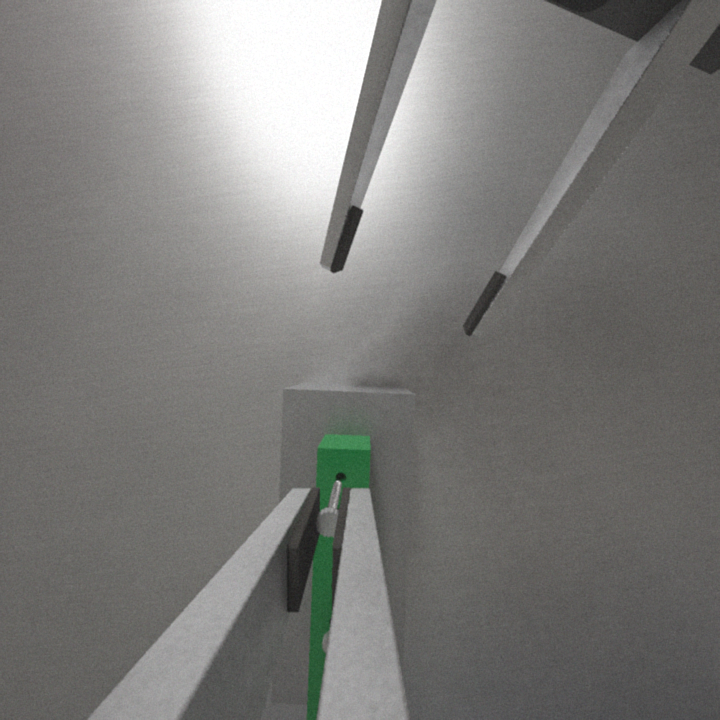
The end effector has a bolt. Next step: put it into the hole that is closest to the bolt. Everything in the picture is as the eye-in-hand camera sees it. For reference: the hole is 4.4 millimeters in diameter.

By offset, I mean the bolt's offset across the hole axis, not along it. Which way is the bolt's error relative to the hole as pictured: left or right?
Left
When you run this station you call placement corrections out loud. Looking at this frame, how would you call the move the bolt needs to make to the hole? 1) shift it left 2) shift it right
2
